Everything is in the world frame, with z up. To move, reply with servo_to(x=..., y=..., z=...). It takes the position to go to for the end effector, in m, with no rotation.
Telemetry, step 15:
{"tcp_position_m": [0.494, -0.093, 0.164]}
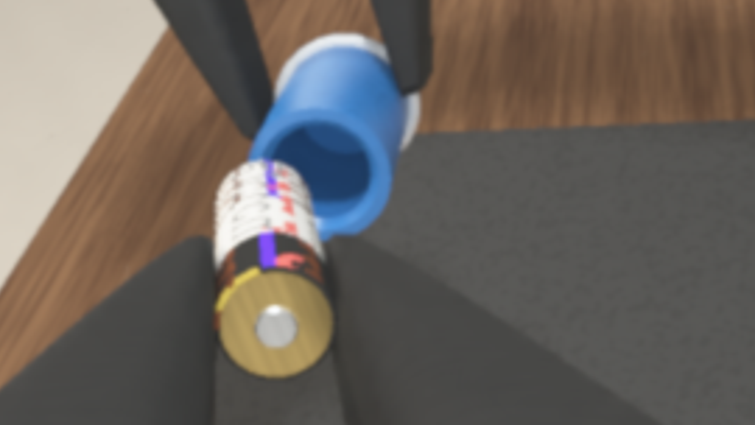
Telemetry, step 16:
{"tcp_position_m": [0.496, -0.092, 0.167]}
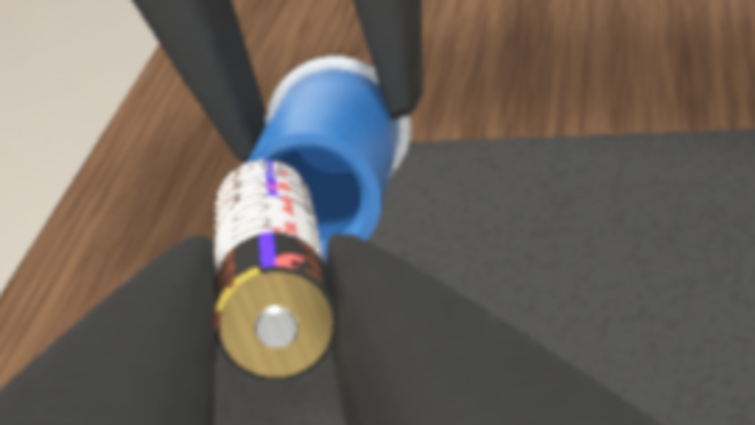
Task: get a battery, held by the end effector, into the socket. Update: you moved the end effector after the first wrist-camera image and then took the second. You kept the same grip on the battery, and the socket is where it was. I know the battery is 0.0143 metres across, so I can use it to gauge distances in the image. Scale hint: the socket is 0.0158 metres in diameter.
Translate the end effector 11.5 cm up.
servo_to(x=0.496, y=-0.092, z=0.282)
